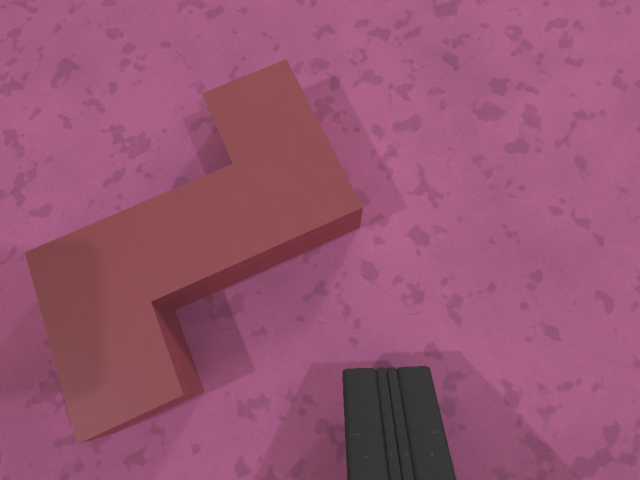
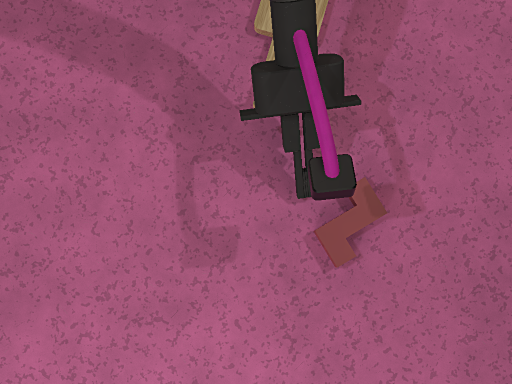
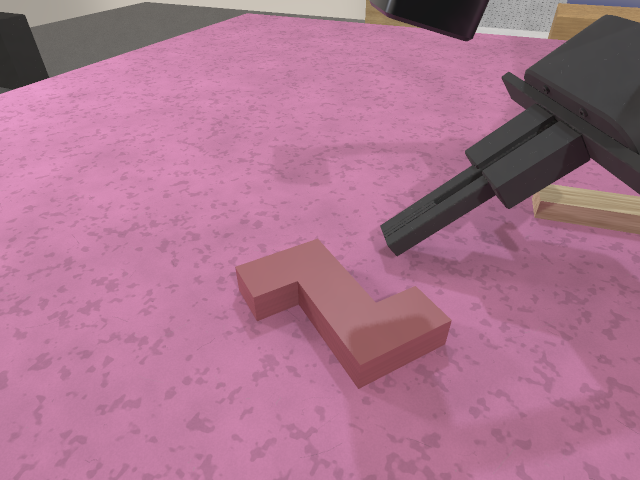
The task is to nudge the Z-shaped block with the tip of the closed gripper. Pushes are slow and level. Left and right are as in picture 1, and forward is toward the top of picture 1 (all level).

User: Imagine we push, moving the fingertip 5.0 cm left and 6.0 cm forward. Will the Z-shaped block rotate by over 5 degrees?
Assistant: Yes.

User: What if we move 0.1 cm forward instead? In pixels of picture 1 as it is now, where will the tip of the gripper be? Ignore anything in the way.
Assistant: [385, 376]

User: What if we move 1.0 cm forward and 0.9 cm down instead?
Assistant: [380, 343]

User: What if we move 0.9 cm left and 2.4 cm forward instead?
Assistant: [347, 288]

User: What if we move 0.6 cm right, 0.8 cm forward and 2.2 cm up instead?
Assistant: [423, 343]
